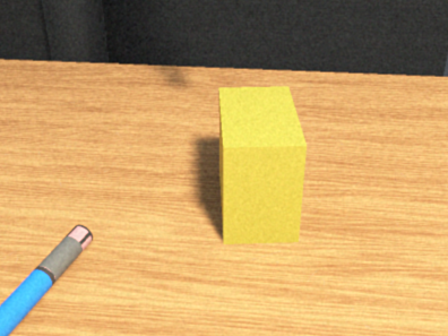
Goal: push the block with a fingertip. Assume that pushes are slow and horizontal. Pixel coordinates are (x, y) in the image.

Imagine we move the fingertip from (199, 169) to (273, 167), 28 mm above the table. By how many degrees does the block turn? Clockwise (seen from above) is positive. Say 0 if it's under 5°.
37
